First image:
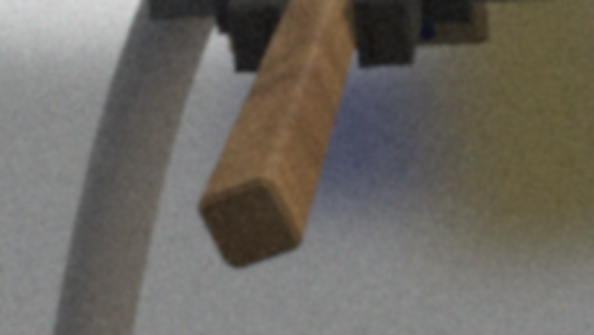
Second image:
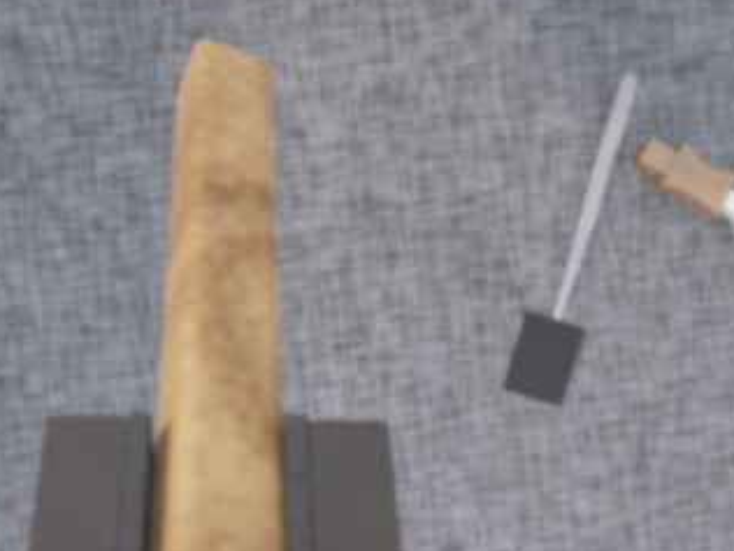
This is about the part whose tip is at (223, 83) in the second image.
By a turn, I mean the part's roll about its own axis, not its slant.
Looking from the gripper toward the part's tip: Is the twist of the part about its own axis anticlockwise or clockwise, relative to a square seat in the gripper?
Clockwise
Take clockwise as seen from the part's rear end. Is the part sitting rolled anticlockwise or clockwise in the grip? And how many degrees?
Clockwise, 19°
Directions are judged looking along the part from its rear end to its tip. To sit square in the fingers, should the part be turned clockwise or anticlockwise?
Anticlockwise
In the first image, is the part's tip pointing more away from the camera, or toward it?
Toward
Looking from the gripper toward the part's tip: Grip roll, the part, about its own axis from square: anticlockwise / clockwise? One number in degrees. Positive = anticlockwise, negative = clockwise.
-19
